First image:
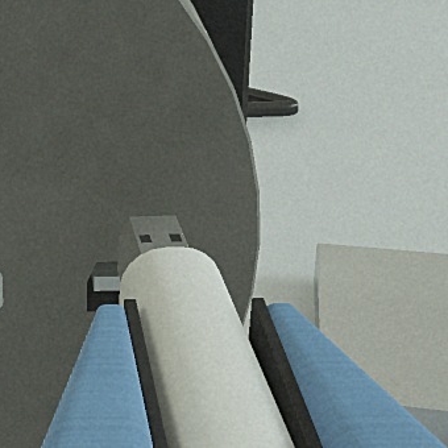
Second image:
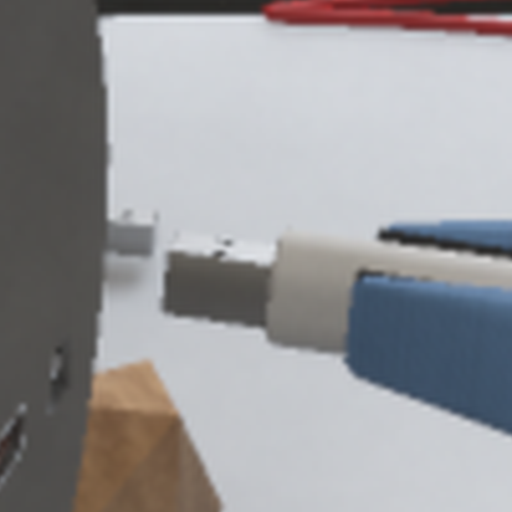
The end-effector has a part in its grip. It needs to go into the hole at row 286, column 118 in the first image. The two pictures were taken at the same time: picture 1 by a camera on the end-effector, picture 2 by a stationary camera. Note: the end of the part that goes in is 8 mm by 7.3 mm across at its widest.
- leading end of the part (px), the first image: (150, 241)
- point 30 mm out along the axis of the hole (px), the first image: (146, 429)
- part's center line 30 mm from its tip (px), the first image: (202, 391)
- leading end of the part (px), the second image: (170, 271)
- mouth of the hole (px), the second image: (60, 370)
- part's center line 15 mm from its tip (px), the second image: (301, 290)
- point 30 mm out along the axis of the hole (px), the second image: (319, 415)
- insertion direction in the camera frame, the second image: [-0.96, -0.14, 0.23]
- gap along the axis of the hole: 11 mm
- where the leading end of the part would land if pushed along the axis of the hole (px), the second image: (74, 255)
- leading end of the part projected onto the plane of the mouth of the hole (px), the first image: (139, 198)
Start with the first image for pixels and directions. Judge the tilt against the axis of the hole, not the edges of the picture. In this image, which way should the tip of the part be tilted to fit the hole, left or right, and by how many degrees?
Right, 2 degrees
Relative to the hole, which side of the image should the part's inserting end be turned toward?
Right
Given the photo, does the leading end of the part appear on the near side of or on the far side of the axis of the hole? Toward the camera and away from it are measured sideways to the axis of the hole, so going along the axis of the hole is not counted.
near side
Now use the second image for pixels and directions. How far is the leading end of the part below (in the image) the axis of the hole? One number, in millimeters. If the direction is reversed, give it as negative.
-13
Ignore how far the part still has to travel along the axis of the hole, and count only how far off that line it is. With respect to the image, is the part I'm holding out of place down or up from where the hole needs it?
up
